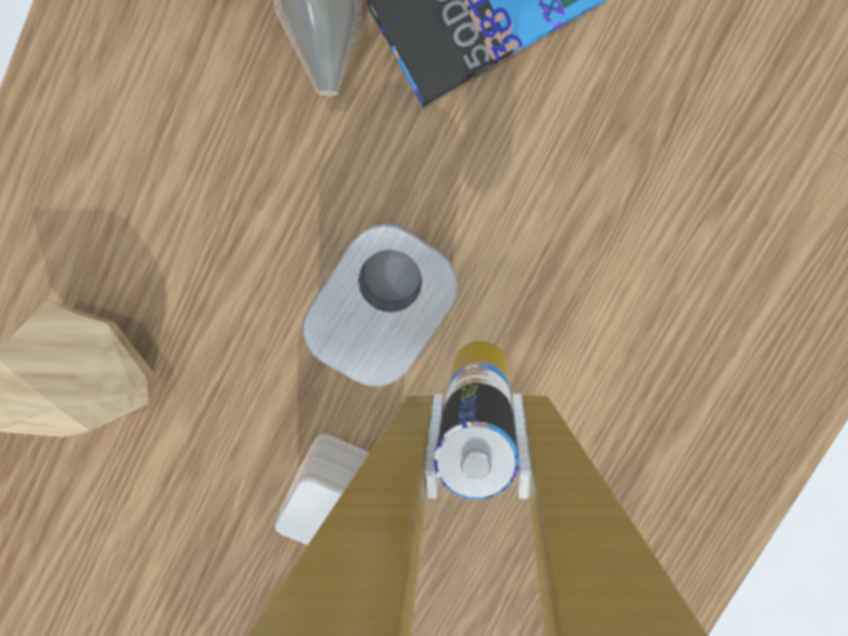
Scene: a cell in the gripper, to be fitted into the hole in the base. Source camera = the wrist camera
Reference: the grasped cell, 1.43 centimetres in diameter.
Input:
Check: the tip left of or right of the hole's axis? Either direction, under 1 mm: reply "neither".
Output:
Right
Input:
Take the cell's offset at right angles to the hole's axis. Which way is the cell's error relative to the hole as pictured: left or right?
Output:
Right
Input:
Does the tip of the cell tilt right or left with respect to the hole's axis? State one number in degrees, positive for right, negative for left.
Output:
9.4
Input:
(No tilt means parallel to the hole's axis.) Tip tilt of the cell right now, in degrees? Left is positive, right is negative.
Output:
-9.4°
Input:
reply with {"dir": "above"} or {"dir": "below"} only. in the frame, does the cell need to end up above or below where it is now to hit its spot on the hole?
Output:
{"dir": "above"}
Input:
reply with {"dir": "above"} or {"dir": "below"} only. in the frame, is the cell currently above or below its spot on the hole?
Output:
{"dir": "below"}
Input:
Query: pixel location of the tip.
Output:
(480, 365)
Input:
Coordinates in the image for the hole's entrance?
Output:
(390, 281)
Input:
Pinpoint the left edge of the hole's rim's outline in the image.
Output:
(358, 282)
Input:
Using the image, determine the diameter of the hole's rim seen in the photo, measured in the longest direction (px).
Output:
64
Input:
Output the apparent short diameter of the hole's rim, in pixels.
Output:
62
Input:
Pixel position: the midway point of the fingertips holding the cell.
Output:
(477, 404)
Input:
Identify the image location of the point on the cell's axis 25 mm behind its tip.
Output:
(478, 402)
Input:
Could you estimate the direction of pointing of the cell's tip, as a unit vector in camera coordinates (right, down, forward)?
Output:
[0.02, -0.21, 0.98]
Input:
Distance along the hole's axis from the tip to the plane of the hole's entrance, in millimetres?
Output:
Can't tell exactly from nearly end-on: probably 3 to 17 mm. A side view would help.
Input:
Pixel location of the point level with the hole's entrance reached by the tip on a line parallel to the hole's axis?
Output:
(476, 357)
